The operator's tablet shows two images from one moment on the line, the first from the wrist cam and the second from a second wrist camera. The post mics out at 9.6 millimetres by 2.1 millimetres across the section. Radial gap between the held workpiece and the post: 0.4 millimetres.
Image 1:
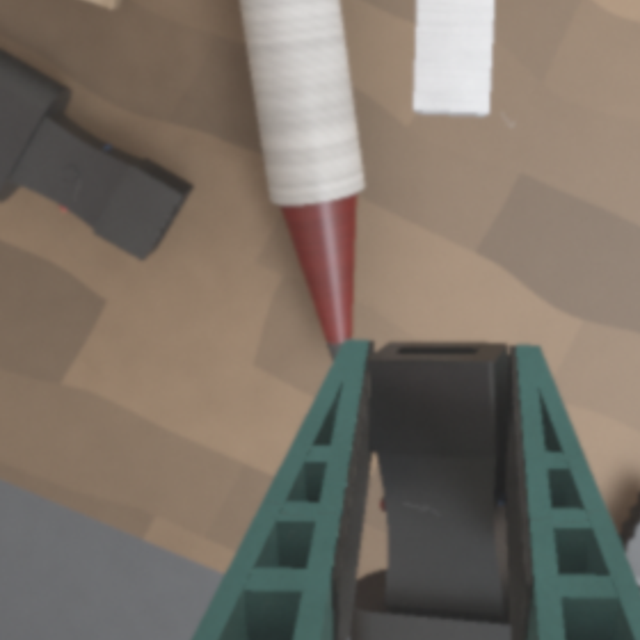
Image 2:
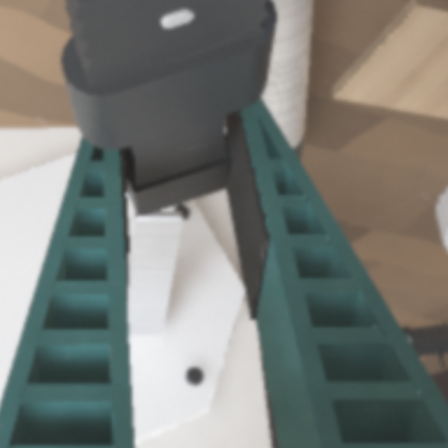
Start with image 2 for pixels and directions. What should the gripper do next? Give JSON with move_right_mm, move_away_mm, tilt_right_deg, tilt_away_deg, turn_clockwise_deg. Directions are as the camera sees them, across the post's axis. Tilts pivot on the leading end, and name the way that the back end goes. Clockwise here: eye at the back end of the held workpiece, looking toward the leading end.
{"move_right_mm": -2.1, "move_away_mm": 8.7, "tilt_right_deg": 4, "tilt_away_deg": 9, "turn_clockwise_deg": 16}

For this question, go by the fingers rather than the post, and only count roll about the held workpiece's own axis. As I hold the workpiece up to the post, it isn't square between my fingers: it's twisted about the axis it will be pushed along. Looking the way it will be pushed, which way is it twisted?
Counterclockwise

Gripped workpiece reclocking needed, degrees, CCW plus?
-17°

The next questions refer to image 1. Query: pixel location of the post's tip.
x=451, y=114

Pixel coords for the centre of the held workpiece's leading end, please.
x=437, y=350

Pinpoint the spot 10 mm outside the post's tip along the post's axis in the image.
x=447, y=189

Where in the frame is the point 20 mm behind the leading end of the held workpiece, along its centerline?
x=446, y=512

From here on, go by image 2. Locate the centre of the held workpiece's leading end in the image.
x=175, y=180

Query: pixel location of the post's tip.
x=158, y=214

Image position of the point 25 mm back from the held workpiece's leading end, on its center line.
x=172, y=113

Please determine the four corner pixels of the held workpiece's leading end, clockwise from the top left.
x=120, y=173, x=211, y=143, x=230, y=188, x=137, y=219

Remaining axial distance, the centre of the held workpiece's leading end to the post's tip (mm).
28.3 mm

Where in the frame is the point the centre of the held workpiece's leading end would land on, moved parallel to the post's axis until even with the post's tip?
x=163, y=255

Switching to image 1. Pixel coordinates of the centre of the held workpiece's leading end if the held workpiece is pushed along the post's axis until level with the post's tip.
x=446, y=124
